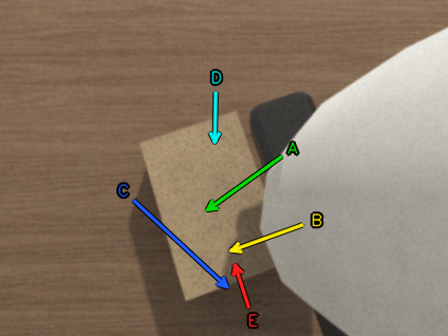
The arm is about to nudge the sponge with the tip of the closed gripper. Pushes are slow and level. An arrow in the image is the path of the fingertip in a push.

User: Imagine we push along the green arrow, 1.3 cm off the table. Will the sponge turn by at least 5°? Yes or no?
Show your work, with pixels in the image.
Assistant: The push goes from (281, 156) to (207, 209).
In the image, it goes mostly left.
The center of mass is at (214, 202).
The push's line passes through the center of mass.
Pushing left, through the center of mass, slides it with almost no turn.
Answer: No
